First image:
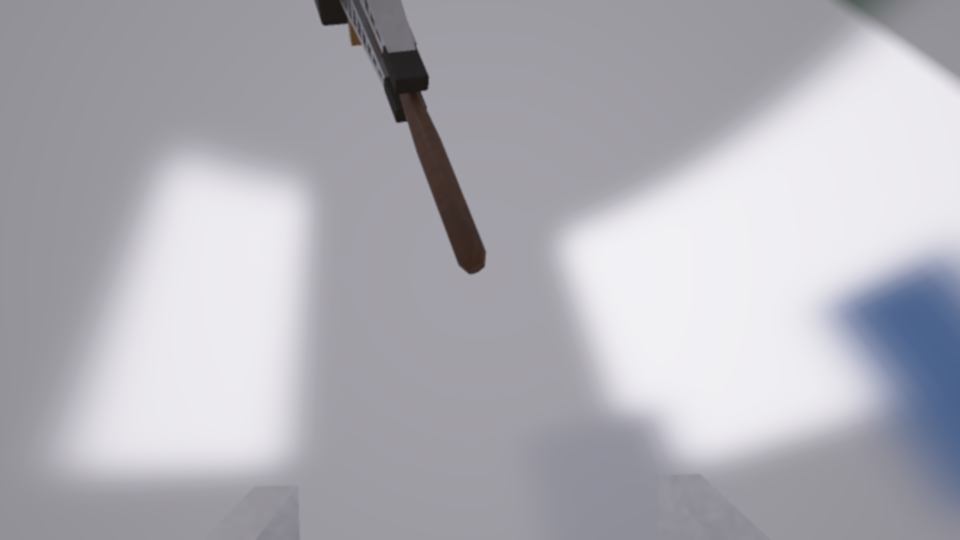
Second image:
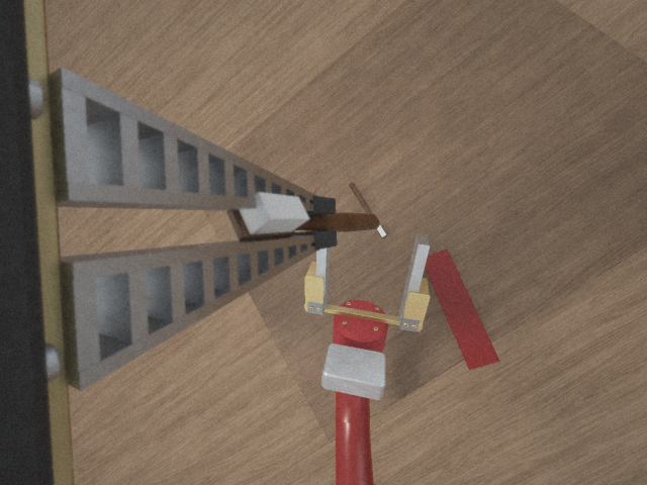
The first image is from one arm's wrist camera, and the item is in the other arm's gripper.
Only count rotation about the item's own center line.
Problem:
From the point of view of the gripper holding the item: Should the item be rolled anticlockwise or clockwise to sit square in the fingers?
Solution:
Clockwise
